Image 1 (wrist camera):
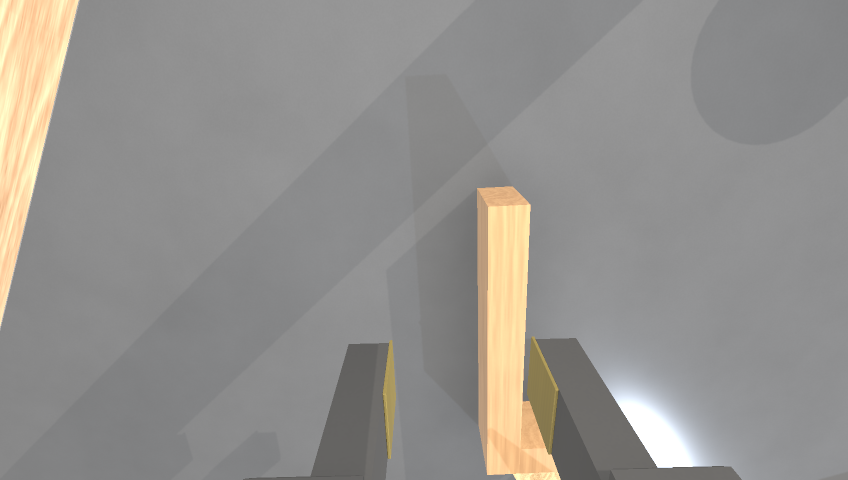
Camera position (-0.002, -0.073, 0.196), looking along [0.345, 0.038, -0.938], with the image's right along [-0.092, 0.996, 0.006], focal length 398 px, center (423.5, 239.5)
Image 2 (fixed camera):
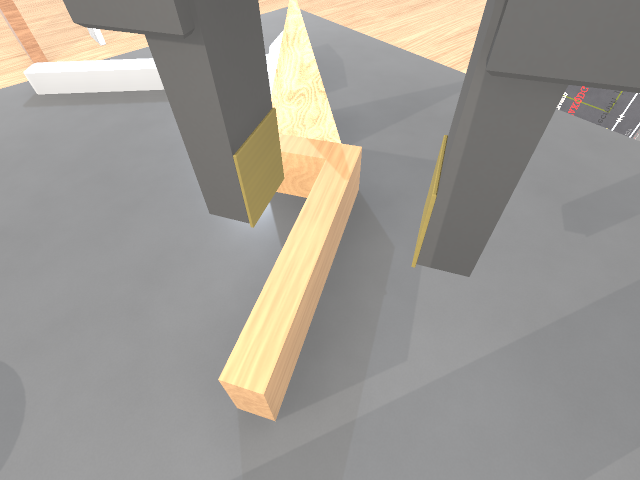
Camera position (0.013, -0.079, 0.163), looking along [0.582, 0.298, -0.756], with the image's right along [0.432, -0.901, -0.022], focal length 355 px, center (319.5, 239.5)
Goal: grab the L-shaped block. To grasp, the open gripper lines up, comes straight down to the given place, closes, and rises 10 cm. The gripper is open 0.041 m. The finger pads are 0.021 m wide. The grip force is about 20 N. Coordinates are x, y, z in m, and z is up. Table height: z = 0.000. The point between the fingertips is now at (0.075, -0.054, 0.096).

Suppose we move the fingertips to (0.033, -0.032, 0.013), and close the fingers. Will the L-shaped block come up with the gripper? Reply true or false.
true

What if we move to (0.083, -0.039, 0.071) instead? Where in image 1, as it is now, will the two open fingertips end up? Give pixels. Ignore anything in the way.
(438, 346) and (548, 343)

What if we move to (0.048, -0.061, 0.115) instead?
(366, 325) and (541, 320)
